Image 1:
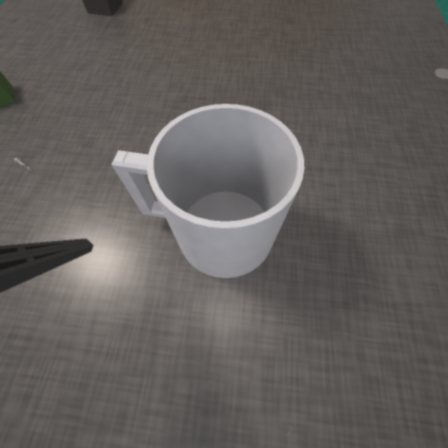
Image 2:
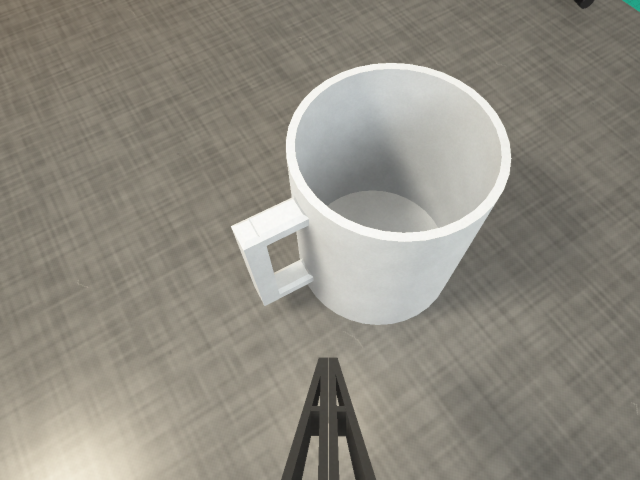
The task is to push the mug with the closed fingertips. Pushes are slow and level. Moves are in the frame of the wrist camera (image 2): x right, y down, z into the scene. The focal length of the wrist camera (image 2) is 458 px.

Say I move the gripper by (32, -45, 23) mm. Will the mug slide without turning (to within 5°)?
No.

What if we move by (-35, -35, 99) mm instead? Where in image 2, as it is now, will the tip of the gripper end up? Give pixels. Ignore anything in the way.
(261, 252)

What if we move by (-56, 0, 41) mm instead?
(196, 337)

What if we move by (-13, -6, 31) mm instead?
(294, 327)

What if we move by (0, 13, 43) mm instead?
(326, 366)
